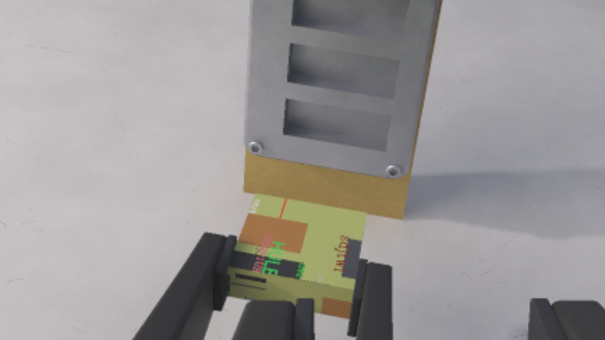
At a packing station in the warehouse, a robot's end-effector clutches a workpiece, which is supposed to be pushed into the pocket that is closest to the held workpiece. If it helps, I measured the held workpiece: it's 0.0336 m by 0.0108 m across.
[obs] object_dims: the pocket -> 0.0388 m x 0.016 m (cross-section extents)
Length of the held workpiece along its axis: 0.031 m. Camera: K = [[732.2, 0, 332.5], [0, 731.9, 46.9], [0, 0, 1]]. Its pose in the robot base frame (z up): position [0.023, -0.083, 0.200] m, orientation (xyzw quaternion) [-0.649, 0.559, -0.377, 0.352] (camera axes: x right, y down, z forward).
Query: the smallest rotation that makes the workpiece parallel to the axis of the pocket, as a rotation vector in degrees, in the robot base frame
[0, 0, 0]

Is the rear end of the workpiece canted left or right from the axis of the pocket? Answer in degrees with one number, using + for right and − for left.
0.0

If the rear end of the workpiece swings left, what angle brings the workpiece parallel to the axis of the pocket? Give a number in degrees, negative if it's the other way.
0.0

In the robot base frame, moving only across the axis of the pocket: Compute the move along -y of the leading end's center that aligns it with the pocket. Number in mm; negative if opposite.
0.4

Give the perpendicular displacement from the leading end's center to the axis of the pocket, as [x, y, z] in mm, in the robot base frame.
[0.0, -0.4, -2.0]

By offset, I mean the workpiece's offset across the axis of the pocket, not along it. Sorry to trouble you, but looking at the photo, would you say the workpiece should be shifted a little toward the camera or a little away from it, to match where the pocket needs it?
away

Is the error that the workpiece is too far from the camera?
No
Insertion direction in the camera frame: [0.15, -0.45, 0.88]
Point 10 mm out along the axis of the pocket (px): (331, 140)
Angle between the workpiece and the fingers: 0.4 degrees
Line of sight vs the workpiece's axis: 41.4 degrees
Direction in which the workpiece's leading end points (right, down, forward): [0.15, -0.45, 0.88]
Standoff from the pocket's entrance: 53.6 mm
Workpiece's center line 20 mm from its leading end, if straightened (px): (296, 264)
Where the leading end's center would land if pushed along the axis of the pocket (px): (335, 120)
